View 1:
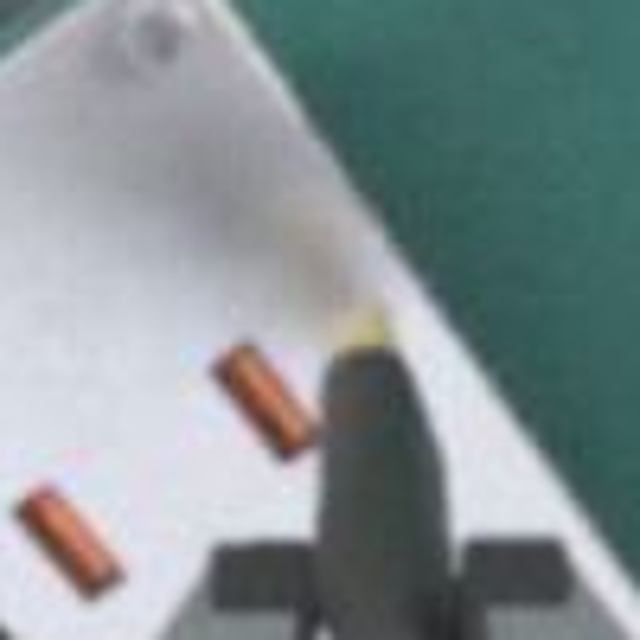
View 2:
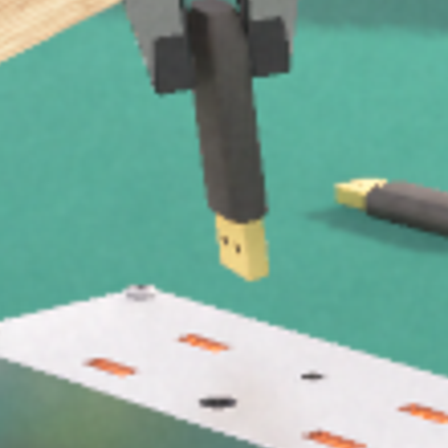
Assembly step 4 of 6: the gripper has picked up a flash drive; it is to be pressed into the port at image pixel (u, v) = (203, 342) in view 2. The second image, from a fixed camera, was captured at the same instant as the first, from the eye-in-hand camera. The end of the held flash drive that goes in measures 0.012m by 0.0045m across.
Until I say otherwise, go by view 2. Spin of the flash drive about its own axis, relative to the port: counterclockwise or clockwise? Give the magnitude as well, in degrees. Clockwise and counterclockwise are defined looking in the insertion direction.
15° clockwise
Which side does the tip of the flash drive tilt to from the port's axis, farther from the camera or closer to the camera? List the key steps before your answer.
If it were straight, the flash drive would be seen about 75° from end-on
It's seen about 68° from end-on
Its rear end leans 75 - 68 = 7° closer to the camera, so its tip points farther from the camera
=> Farther
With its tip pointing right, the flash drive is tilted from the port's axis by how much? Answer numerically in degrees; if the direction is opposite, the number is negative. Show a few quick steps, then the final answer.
Tip at [245, 269]
50 mm back along its center line: [213, 16]
If it were straight, that would be at [244, 6]
The difference has a component of 31.6 px left
At about 5.42 px/mm, that's 31.6 / 5.42 = 5.8 mm
Its rear end leans asin(5.8 / 50) = 7° that way, so its tip points right
=> 7
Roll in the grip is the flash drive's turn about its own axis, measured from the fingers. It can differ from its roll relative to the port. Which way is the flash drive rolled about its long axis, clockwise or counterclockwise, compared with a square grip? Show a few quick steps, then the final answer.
Across its tip, its midline runs from [235, 272] to [255, 266]
Square in the fingers, that would run from [234, 271] to [257, 267]
So it's rolled about 18° counterclockwise
=> Counterclockwise
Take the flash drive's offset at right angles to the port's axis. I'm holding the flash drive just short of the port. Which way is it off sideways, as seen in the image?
Right.
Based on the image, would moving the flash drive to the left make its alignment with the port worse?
No
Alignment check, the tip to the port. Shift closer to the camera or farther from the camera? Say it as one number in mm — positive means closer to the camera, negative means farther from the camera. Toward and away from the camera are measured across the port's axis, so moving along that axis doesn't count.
8.2
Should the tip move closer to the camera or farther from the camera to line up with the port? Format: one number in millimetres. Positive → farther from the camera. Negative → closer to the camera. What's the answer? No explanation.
-8.2
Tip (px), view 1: [381, 366]
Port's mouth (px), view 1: [265, 404]
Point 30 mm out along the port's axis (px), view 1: [302, 526]
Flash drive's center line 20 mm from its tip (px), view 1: [384, 471]
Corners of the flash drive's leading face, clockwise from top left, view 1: [333, 314], [383, 298], [427, 418], [379, 433]
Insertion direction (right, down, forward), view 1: [-0.15, -0.42, 0.90]
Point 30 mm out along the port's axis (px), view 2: [202, 187]
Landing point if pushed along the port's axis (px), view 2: [245, 330]
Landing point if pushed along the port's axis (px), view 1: [362, 326]
